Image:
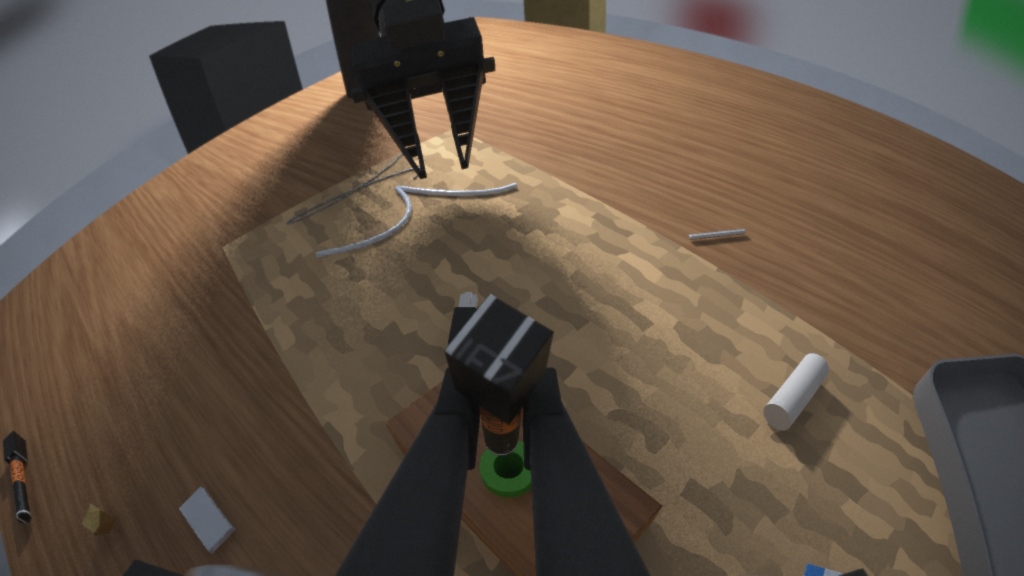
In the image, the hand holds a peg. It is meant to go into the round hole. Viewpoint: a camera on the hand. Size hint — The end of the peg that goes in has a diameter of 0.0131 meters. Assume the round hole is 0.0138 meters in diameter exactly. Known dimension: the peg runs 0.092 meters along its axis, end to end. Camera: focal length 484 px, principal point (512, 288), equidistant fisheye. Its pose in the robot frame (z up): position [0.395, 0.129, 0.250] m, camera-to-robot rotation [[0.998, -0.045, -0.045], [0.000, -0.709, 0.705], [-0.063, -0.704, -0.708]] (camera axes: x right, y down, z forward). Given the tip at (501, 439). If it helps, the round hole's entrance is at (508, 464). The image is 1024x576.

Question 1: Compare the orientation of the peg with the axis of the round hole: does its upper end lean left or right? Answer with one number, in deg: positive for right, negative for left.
2
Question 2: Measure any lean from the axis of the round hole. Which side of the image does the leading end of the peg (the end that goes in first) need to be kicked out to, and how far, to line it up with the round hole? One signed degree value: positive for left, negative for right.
-2°
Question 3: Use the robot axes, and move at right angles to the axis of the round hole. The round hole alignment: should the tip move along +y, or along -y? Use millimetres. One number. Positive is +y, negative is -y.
5.8
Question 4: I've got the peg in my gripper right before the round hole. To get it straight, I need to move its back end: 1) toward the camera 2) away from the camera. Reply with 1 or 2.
2
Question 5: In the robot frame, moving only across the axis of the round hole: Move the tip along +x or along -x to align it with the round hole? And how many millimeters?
+x, 0.2 mm
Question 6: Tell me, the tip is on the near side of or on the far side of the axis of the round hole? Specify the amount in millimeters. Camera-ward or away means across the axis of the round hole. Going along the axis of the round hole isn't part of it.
Near side, 5.7 mm
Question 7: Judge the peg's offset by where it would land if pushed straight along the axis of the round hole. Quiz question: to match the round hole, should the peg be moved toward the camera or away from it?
Away from it
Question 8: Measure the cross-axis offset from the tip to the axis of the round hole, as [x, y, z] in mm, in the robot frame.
[0.2, 5.8, 0.0]
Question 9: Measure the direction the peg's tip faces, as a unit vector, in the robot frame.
[-0.08, 0.24, -0.97]
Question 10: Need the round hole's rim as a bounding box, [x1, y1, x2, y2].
[493, 451, 523, 478]
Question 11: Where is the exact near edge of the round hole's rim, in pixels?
(510, 478)
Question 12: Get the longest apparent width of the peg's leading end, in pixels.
29 px
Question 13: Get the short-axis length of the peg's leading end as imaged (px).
28 px
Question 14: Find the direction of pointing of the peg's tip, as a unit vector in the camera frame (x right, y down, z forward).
[-0.02, 0.52, 0.86]
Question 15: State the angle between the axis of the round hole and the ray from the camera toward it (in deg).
24°
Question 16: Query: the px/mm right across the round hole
2.2
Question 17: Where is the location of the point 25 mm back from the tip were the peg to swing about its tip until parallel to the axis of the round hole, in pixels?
(495, 407)
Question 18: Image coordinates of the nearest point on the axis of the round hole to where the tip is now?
(502, 426)
